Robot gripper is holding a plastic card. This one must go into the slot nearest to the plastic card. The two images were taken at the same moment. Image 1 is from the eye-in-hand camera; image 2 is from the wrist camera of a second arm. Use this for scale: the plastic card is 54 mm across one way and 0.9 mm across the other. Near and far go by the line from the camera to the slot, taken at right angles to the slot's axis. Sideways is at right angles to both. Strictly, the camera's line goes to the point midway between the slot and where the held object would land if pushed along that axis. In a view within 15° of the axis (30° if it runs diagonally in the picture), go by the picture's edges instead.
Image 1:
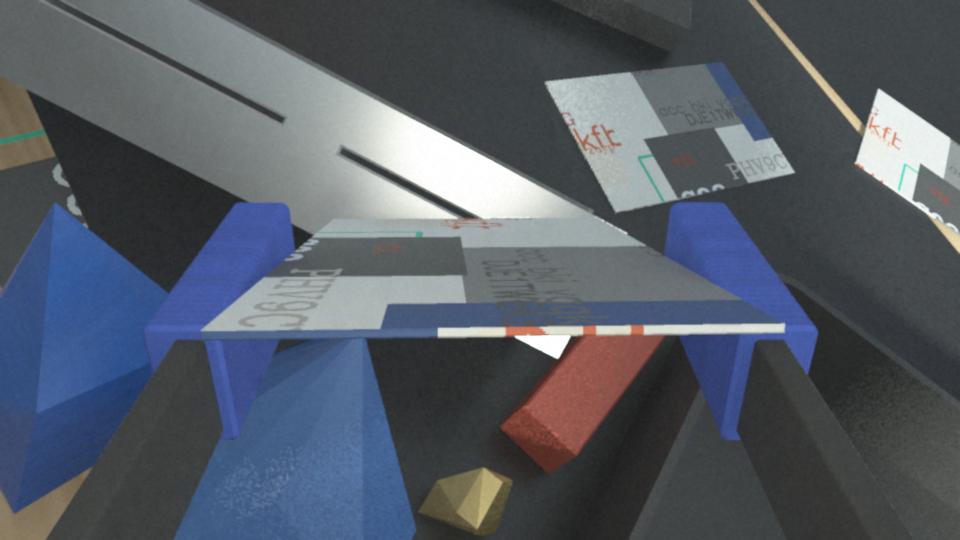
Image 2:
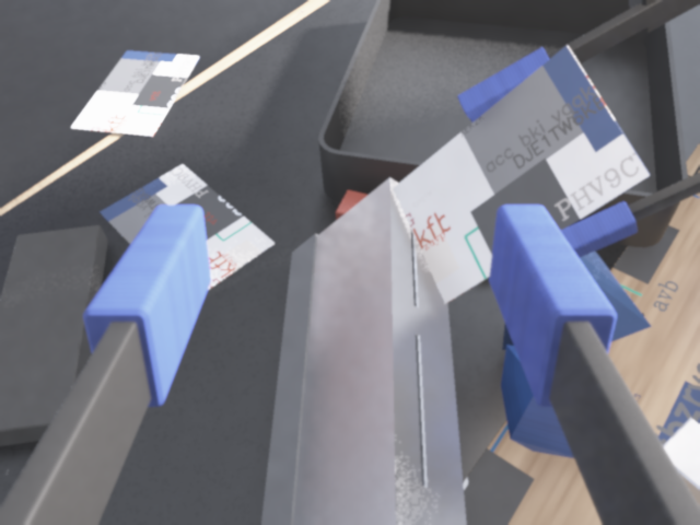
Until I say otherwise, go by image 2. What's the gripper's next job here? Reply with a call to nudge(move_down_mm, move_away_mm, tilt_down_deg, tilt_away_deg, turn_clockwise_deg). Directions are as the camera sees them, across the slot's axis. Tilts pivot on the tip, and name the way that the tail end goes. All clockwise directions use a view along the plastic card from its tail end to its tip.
nudge(0.9, -2.0, 1, -2, 28)
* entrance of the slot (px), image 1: (458, 212)
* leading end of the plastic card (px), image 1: (466, 220)
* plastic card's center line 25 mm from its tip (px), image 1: (471, 237)
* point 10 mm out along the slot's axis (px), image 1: (458, 216)
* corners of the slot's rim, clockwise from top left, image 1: (345, 149), (571, 266), (567, 272), (342, 155)
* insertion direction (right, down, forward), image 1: [-0.02, -0.16, 0.99]
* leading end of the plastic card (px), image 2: (418, 244)
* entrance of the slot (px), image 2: (413, 250)
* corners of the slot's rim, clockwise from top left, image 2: (410, 202), (412, 204), (417, 304), (414, 302)
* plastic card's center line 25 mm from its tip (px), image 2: (465, 210)
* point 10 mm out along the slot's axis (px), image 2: (431, 237)
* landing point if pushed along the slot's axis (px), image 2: (414, 246)
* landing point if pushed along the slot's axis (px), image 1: (466, 219)
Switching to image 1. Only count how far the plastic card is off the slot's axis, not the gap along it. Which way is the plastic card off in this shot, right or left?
It's off to the right.
